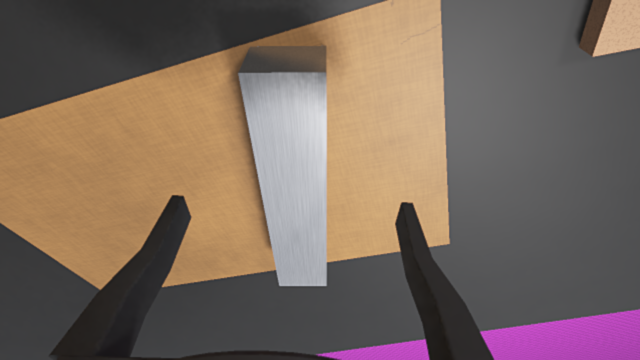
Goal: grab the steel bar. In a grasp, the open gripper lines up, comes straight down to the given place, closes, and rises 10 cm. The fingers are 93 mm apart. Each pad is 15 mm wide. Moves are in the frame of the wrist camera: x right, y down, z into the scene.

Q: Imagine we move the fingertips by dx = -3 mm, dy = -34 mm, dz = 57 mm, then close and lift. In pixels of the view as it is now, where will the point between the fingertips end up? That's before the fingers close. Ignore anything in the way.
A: (296, 147)

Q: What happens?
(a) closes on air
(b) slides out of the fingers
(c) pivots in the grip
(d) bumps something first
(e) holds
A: c
